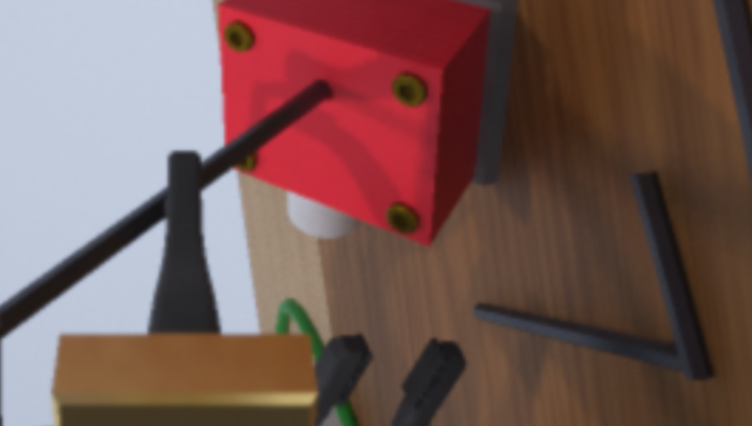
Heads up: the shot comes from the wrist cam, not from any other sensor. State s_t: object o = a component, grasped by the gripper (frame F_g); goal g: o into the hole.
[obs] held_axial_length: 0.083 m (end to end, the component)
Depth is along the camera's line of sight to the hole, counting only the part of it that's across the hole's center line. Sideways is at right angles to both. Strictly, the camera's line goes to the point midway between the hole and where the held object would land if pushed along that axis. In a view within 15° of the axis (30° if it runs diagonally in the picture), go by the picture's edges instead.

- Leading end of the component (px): (324, 87)
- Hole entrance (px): (324, 92)
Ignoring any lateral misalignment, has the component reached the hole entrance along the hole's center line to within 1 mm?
Yes
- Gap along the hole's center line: 0.4 mm
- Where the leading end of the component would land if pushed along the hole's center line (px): (325, 86)
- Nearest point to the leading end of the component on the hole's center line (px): (324, 93)
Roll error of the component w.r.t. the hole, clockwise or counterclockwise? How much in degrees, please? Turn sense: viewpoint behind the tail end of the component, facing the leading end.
Hard to tell from this view: probably between 21° clockwise and 23° counterclockwise. I'd look again from closer, or from another side.
